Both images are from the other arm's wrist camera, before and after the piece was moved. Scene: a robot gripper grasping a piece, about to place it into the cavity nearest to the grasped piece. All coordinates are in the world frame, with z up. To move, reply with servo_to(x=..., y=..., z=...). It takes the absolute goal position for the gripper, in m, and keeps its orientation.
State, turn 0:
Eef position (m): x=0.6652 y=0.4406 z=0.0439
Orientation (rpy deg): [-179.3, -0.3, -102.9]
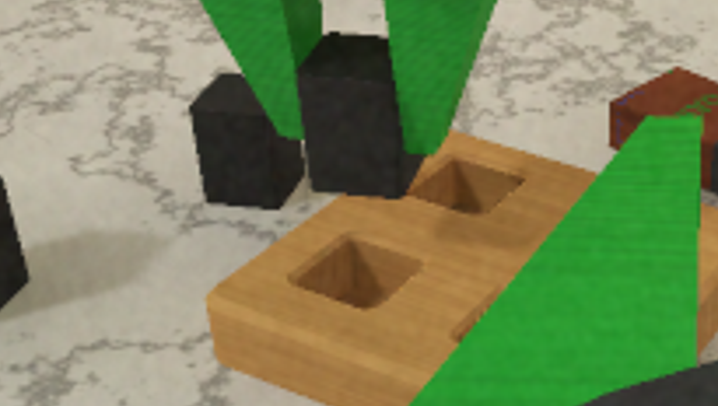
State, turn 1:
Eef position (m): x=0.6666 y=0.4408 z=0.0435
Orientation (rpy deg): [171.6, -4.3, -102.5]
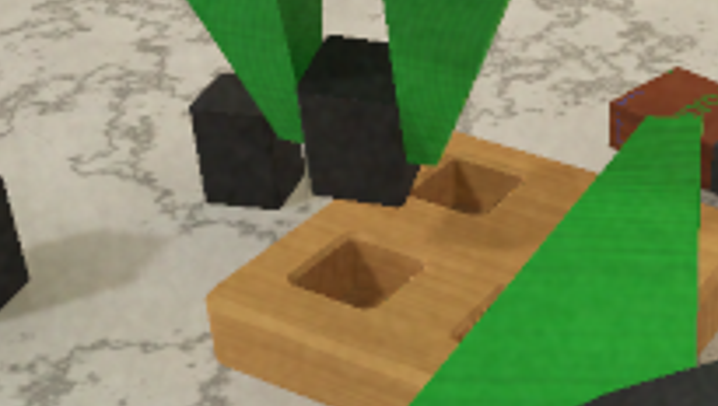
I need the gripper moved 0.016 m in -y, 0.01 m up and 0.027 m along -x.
servo_to(x=0.6396, y=0.4248, z=0.0535)
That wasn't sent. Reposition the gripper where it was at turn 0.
servo_to(x=0.6652, y=0.4406, z=0.0439)
